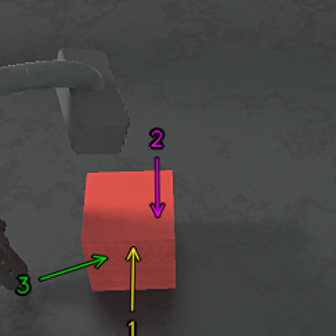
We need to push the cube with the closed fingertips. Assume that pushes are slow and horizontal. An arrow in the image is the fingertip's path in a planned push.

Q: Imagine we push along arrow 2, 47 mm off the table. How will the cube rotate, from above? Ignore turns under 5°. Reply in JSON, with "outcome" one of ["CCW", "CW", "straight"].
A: {"outcome": "CW"}
